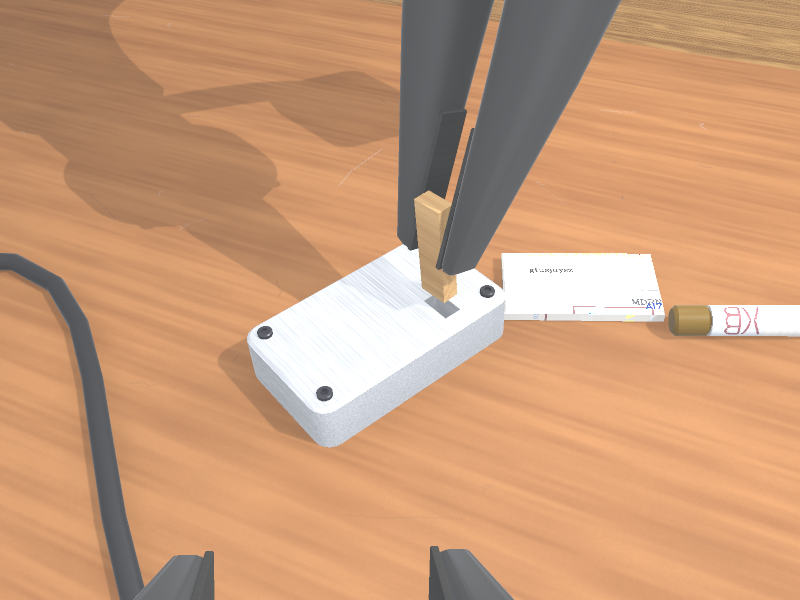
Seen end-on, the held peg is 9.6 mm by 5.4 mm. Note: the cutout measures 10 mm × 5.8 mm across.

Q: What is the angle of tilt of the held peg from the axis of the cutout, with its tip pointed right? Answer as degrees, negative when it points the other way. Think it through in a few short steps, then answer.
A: Tip at (439, 290)
30 mm back along its center line: (434, 211)
If it were straight, that would be at (438, 211)
The difference has a component of 4.4 px left
At about 3.66 px/mm, that's 4.4 / 3.66 = 1.2 mm
Its rear end leans asin(1.2 / 30) = 2° that way, so its tip points right
Answer: 2
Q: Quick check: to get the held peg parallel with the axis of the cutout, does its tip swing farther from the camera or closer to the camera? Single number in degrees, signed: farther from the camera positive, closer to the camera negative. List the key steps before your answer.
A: Tip at (439, 290)
30 mm back along its center line: (434, 211)
If it were straight, that would be at (438, 211)
The difference has a component of 0.4 px farther from the camera
At about 2.26 px/mm, that's 0.4 / 2.26 = 0.2 mm
Its rear end leans asin(0.2 / 30) = 0° that way
Answer: 0
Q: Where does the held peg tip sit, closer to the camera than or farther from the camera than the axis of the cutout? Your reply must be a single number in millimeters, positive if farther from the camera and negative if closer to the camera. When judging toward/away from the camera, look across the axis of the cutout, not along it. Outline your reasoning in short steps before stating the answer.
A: Tip at (439, 290), cutout at (441, 305)
Gap along the axis ≈ 3.6 mm
Pushed straight in, it lands at (439, 299)
Its miss has a component of 5.6 px farther from the camera
Scale that way ≈ 2.32 px/mm
Offset = 5.6 / 2.32 = 2.4 mm
Answer: 2.4
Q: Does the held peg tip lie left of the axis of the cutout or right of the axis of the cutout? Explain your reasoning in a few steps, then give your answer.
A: Tip at (439, 290), cutout at (441, 305)
Gap along the axis ≈ 3.6 mm
Pushed straight in, it lands at (439, 299)
Its miss has a component of 2.3 px left
Scale that way ≈ 3.33 px/mm
Offset = 2.3 / 3.33 = 0.7 mm
Answer: left
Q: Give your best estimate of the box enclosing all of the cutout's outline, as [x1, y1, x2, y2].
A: [423, 292, 460, 318]
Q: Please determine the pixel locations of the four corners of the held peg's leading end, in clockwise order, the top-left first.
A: (421, 288), (434, 279), (457, 293), (444, 303)
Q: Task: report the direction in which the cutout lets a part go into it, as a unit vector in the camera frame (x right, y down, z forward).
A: [0.04, 0.72, 0.70]
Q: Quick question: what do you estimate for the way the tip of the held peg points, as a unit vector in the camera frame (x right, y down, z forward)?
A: [0.08, 0.72, 0.69]
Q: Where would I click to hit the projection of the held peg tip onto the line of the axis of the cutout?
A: (441, 296)
